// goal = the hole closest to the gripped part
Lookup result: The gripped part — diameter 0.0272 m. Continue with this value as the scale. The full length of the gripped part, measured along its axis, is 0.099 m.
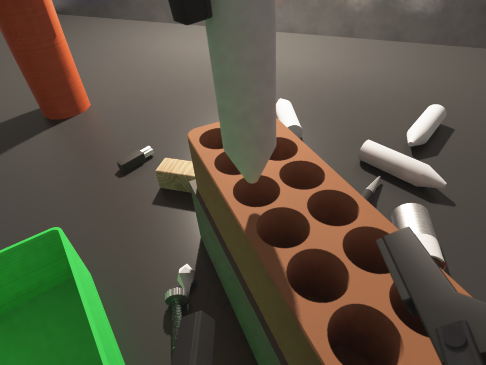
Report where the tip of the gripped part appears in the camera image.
[252, 179]
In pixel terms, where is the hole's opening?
[256, 190]
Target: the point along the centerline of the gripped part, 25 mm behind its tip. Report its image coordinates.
[249, 142]
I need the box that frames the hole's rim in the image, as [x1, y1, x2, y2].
[232, 174, 280, 207]
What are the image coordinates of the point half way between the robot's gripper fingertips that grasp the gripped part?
[234, 6]
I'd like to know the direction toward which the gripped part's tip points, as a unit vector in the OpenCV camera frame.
[0.08, 0.73, 0.68]
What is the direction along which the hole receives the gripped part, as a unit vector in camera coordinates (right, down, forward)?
[0.05, 0.75, 0.66]
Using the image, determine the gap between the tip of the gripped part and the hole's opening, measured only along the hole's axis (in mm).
11.2 mm
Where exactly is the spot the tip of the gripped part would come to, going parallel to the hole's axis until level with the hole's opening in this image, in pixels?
[252, 193]
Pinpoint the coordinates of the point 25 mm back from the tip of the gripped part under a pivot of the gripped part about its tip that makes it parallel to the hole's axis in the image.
[250, 142]
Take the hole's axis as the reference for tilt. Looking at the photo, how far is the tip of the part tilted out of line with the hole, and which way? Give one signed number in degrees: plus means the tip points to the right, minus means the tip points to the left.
2°
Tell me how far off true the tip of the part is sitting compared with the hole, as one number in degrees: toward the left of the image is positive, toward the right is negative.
-2°
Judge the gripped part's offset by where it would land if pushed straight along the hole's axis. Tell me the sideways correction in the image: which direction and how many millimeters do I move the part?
Right, 2.2 mm
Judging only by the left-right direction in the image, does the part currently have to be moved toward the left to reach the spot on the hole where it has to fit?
No
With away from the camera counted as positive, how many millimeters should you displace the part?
3.1 mm
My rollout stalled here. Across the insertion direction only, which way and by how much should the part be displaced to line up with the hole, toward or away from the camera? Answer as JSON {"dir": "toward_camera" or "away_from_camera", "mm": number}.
{"dir": "away_from_camera", "mm": 3.1}
